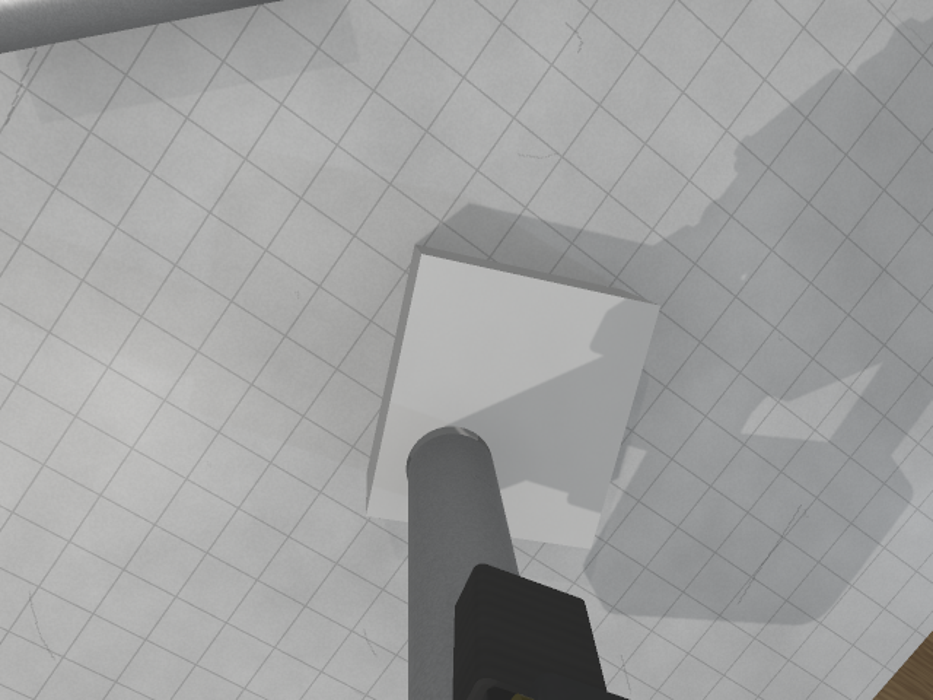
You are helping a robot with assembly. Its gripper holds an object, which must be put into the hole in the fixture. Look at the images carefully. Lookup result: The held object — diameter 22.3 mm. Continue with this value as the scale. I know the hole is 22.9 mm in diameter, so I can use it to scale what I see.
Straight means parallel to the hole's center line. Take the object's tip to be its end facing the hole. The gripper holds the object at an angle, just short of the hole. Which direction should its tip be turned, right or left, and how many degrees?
Left, 4 degrees
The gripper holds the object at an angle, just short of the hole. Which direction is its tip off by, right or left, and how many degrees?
Right, 4 degrees
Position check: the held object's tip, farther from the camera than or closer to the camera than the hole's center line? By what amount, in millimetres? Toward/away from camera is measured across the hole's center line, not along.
farther, 0.2 mm
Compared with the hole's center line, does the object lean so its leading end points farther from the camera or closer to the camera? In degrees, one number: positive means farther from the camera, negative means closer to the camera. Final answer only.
-6
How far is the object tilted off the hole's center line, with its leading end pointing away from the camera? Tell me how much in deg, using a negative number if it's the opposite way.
-6
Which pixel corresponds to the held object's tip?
(451, 472)
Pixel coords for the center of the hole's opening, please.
(449, 467)
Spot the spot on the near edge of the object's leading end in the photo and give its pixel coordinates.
(441, 435)
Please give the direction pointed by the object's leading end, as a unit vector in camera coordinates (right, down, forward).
[-0.08, -0.34, 0.94]
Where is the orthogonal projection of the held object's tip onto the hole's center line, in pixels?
(451, 471)
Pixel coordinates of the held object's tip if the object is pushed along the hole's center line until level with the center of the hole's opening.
(450, 468)
